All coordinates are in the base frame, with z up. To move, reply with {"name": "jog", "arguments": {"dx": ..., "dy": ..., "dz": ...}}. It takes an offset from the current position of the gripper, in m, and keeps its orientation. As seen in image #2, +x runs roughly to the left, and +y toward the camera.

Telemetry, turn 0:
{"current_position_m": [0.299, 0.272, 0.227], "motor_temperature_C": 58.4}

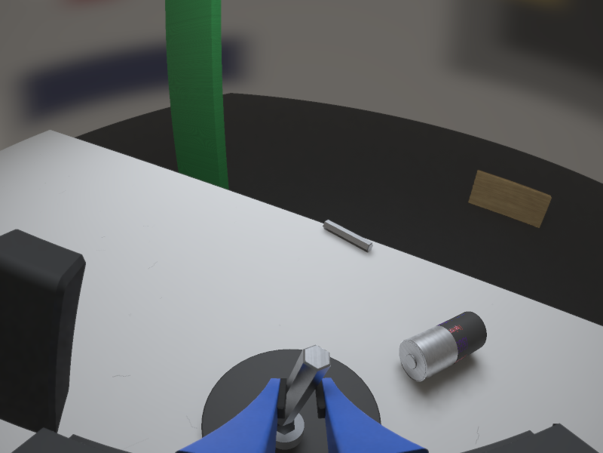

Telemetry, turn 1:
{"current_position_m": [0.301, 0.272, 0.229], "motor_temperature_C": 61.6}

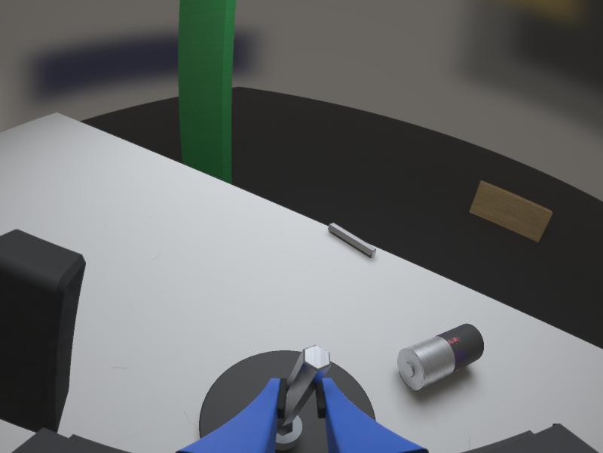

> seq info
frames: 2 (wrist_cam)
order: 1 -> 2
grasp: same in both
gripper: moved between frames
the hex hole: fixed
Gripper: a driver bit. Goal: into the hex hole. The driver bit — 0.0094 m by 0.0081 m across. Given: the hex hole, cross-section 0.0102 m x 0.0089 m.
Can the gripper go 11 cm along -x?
{"name": "jog", "arguments": {"dx": -0.110, "dy": 0.000, "dz": 0.000}}
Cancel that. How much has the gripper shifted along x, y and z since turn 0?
[0.002, 0.000, 0.002]
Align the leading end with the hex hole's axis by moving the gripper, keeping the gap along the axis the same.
{"name": "jog", "arguments": {"dx": -0.001, "dy": 0.000, "dz": 0.000}}
